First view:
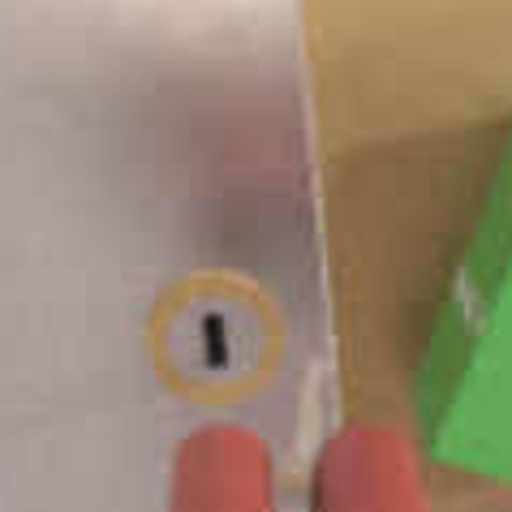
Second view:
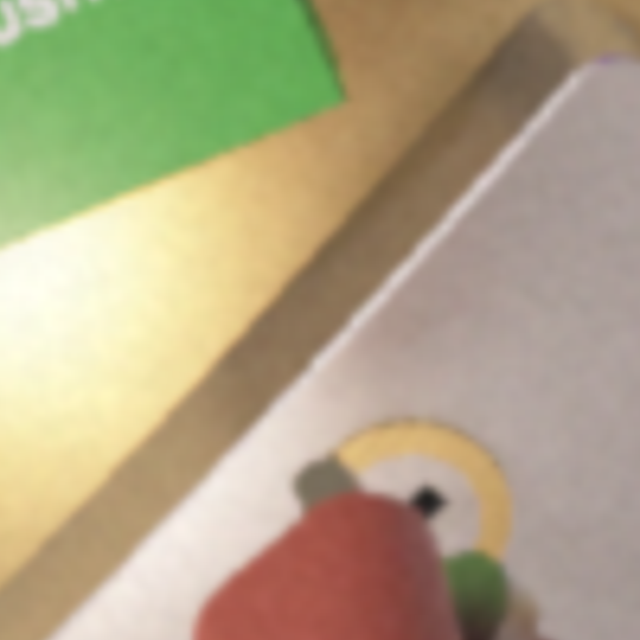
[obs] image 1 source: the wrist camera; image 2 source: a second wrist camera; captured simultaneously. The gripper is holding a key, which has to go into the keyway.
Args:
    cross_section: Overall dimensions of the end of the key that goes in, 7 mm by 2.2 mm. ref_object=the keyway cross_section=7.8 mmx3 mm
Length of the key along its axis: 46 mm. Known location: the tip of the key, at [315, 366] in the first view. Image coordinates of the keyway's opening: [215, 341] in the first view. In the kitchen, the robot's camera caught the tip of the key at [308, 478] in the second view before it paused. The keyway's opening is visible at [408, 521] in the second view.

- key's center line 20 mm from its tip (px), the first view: [305, 453]
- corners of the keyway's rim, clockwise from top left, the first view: [200, 315], [223, 313], [229, 367], [207, 369]
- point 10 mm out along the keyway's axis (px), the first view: [215, 370]
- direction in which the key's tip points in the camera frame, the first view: [0.11, -0.48, 0.87]
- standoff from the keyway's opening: 10.6 mm
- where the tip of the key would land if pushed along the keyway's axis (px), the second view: [303, 433]
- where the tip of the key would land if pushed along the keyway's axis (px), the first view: [310, 335]
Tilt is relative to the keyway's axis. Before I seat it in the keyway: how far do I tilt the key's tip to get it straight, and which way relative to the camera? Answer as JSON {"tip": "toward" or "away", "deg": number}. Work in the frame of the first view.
{"tip": "away", "deg": 7.2}
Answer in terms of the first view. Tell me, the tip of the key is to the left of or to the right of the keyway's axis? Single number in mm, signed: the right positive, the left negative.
12.8
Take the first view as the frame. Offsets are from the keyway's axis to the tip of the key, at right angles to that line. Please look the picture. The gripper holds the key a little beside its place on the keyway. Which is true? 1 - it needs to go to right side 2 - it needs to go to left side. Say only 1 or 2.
2
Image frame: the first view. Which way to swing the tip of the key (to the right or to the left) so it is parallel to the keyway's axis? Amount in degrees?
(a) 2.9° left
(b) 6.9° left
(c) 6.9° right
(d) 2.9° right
b
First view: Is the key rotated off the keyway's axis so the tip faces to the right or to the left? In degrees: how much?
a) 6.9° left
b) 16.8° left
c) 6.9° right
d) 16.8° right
c
